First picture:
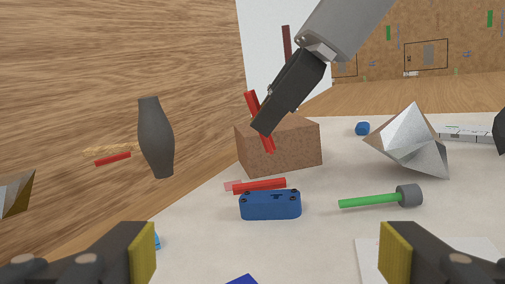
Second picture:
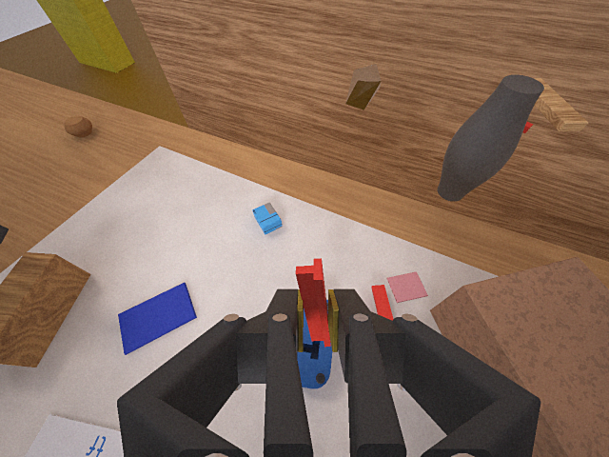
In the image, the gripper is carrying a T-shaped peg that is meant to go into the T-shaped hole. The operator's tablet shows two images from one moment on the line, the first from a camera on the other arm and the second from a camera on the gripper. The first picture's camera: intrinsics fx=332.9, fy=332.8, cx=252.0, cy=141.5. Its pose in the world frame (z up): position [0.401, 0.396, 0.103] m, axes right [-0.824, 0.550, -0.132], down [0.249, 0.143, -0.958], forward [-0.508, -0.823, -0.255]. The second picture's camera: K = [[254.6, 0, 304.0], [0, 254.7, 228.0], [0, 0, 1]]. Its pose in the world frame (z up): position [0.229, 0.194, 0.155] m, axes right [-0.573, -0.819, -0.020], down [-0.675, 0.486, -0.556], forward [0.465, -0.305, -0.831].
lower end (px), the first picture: x=271, y=152
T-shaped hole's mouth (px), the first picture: x=276, y=196
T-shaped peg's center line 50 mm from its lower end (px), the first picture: x=250, y=97
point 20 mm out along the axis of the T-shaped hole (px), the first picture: x=273, y=174
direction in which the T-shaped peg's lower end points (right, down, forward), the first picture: [0.35, 0.88, 0.33]
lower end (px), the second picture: x=320, y=337
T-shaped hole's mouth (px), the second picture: x=310, y=348
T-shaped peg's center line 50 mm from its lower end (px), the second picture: x=310, y=277
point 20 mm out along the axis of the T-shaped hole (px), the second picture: x=310, y=342
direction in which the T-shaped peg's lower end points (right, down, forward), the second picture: [0.12, 0.72, 0.68]
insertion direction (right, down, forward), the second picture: [0.02, 0.56, 0.83]
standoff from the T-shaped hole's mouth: 38 mm
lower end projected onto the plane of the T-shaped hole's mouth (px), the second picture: x=318, y=349
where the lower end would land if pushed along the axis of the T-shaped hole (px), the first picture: x=276, y=193
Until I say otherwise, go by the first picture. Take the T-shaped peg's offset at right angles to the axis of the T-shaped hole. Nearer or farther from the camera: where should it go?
nearer
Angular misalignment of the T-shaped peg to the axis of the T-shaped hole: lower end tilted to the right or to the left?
right
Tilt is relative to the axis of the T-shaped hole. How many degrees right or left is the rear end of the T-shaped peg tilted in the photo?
13° left.
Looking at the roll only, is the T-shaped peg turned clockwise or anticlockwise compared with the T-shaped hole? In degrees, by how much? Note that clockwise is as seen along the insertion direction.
anticlockwise, 9 deg
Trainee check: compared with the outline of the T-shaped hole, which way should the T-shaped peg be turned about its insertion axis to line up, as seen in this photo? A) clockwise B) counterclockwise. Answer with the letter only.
A
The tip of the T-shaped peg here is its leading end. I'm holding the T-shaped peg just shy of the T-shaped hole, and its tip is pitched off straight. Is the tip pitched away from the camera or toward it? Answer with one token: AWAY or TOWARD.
AWAY
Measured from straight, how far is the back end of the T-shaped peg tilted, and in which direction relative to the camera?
6°, toward the camera
